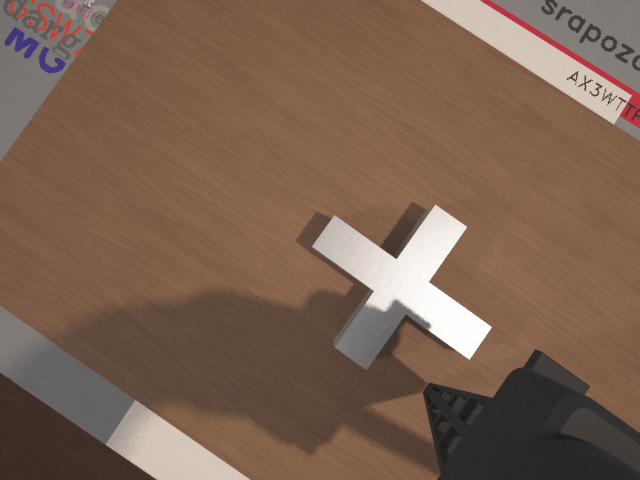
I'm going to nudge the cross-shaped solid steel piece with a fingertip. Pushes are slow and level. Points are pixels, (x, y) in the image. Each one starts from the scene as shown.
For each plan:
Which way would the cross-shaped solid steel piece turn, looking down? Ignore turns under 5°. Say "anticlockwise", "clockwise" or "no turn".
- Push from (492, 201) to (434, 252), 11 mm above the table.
no turn
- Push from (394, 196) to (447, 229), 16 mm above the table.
clockwise
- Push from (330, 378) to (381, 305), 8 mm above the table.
no turn
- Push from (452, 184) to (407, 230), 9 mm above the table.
anticlockwise
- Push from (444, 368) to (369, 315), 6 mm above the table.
clockwise
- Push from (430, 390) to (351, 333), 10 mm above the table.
clockwise
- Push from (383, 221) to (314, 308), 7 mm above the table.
anticlockwise
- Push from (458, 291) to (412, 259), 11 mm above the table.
anticlockwise
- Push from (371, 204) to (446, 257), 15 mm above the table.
clockwise
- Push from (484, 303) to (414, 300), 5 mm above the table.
clockwise
